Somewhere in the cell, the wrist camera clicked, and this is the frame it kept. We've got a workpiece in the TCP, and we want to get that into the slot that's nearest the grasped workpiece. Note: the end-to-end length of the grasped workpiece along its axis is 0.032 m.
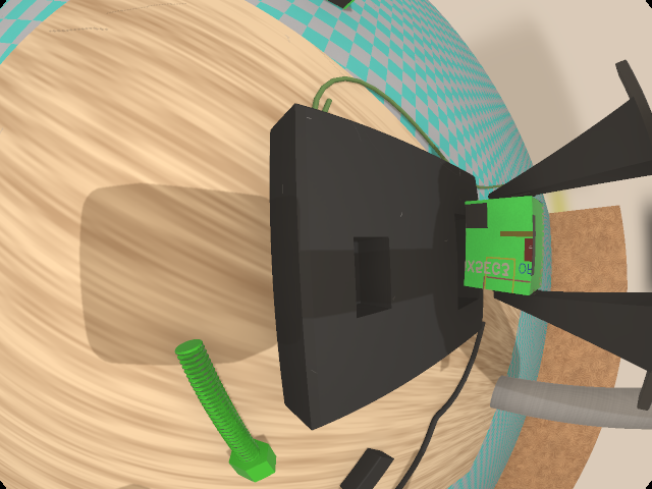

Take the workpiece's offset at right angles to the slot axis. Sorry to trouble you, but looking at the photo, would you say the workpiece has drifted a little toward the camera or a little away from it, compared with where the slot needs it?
away
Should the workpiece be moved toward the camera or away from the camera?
toward the camera
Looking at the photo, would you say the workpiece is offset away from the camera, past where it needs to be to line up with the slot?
Yes
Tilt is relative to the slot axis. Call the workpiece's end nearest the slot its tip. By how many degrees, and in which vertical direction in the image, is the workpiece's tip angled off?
5° up
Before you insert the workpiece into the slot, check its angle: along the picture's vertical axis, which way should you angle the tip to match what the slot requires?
Down
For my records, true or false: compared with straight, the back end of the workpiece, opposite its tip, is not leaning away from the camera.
True
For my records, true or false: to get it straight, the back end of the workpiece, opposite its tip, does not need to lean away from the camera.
False
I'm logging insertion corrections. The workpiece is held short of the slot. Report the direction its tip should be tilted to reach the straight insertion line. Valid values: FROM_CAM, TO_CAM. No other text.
TO_CAM
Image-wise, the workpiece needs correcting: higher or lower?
Lower
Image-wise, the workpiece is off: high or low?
High
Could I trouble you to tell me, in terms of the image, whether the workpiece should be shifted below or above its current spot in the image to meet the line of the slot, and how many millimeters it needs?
Below, 7.8 mm
